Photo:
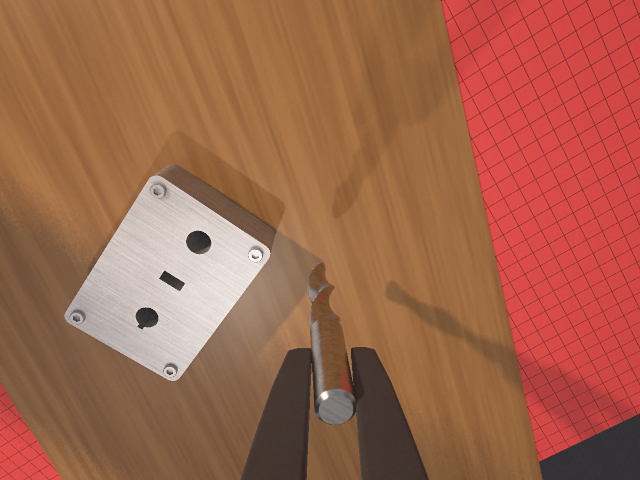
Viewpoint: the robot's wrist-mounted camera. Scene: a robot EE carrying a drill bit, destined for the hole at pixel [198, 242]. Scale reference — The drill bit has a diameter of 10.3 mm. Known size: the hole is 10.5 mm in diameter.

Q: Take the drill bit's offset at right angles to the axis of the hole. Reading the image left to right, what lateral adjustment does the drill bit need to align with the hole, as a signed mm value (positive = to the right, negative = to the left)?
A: -51 mm

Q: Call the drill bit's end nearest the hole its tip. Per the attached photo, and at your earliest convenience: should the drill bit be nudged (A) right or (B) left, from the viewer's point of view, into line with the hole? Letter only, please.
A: B

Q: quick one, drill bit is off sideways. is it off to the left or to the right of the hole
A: to the right

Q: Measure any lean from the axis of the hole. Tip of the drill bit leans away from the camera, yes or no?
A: Yes

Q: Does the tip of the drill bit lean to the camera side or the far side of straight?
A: It leans to the far side, by 2°.

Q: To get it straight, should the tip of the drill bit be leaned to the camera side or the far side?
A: Lean it 2° to the camera side.

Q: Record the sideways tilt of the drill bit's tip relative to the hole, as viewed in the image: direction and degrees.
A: Left, 2°

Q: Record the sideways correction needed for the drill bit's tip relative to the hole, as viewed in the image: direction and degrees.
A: Right, 2°
